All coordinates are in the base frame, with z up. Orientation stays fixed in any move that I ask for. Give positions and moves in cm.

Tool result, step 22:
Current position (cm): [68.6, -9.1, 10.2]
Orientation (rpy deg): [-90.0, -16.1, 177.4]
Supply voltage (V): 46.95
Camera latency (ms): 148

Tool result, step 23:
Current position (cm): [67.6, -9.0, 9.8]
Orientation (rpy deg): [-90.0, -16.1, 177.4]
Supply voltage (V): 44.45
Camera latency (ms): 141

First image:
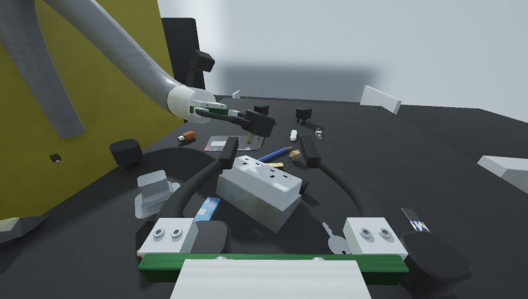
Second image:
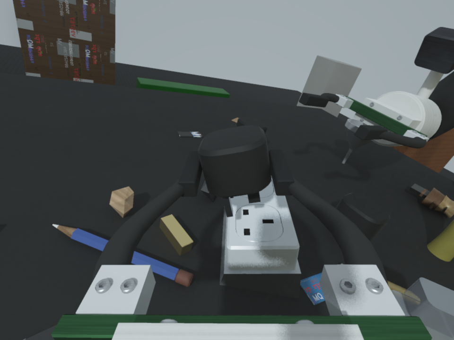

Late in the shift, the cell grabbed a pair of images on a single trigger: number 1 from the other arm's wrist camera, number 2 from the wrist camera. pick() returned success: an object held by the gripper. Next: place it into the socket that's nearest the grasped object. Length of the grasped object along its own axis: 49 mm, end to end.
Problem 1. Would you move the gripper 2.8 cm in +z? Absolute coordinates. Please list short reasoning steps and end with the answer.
Now at [67.6, -9.0, 9.8]
Move by [0.0, 0.0, 2.8]
x: 67.6 + 0.0 = 67.6
y: -9.0 + 0.0 = -9.0
z: 9.8 + 2.8 = 12.6
Final answer: [67.6, -9.0, 12.6]
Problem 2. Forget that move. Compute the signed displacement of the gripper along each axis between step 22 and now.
[-1.0, 0.1, -0.4]
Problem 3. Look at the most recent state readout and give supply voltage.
44.45 V
